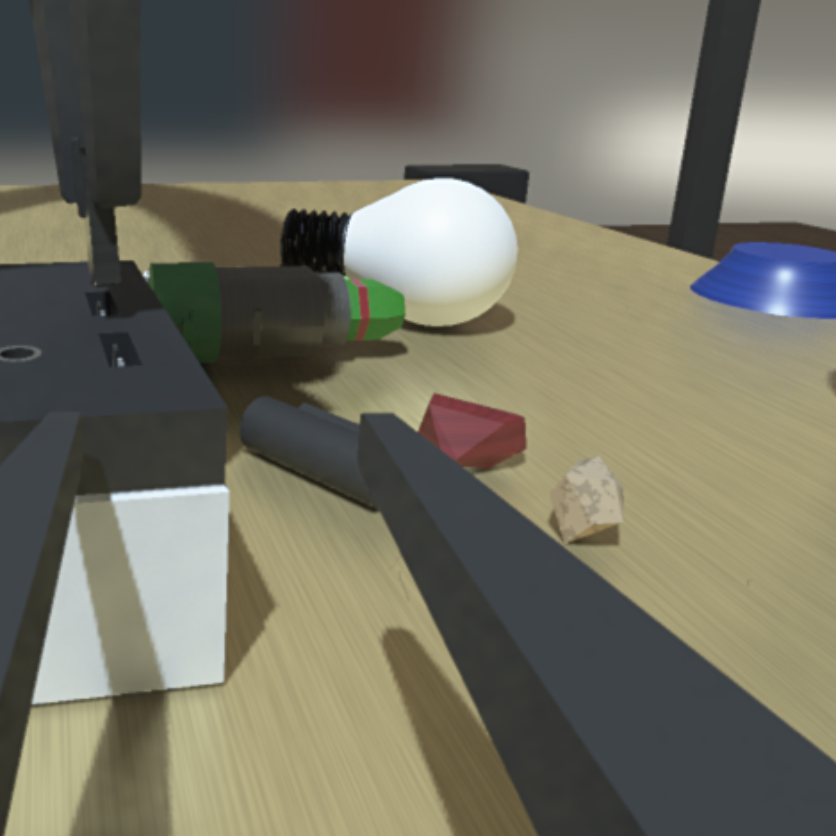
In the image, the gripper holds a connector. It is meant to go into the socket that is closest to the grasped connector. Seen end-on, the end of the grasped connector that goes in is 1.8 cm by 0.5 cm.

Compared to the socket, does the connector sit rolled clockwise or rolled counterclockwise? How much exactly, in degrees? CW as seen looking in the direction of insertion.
clockwise, 1°
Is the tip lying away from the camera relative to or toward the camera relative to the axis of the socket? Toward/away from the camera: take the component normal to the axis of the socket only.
toward
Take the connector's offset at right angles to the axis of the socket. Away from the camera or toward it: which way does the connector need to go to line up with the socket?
away
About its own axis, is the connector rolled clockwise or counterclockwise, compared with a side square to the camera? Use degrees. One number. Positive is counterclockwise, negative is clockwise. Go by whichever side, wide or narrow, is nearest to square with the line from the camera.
4
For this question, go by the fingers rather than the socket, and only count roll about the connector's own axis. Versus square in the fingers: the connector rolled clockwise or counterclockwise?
clockwise
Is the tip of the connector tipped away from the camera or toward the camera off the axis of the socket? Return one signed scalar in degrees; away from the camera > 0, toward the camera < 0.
-5
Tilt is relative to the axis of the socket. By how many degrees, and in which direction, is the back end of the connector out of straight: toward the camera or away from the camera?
5°, away from the camera
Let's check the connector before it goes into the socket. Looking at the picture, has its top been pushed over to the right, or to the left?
Left
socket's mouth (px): (101, 303)
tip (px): (104, 278)
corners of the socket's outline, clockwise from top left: (84, 292), (109, 291), (120, 314), (92, 316)
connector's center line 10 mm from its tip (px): (100, 228)
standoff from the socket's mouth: 6.7 mm
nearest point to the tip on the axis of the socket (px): (101, 271)
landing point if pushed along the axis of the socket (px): (105, 310)
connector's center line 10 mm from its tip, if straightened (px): (103, 229)
